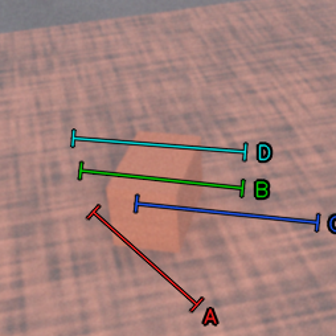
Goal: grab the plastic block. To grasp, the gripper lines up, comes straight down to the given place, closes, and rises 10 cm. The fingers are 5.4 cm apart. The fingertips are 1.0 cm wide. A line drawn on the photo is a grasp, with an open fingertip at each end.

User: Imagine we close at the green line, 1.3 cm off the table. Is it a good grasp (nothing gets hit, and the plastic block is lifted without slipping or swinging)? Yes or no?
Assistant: Yes
